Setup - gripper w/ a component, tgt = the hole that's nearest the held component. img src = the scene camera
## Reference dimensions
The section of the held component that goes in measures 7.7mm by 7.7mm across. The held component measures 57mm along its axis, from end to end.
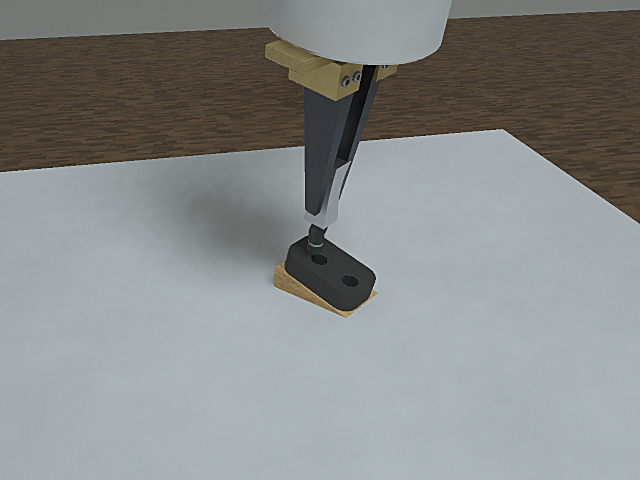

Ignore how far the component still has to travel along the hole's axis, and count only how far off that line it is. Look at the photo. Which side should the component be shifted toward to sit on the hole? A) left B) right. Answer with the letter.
B
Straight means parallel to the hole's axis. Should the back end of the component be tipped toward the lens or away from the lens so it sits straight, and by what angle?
Toward the lens, 3°
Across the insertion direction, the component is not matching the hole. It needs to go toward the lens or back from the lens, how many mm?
Toward the lens, 2.2 mm.
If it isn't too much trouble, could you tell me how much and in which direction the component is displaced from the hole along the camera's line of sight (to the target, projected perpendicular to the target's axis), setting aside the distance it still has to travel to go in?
2.2 mm away from the camera
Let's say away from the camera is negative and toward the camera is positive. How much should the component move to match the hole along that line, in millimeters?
+2.2 mm
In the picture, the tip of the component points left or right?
right
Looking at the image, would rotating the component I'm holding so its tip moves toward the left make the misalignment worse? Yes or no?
No
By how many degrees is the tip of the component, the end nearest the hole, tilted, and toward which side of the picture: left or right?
4° to the right
